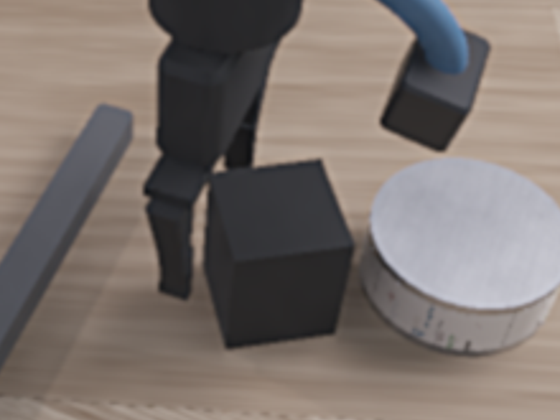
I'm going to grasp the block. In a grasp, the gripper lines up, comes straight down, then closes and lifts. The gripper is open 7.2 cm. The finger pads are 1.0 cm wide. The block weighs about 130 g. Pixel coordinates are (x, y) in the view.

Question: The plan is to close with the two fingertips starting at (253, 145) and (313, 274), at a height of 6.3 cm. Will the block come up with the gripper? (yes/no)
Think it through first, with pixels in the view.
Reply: Way in: clear.
Between the pads: nothing. They close 0.2 cm short of it.
Answer: no
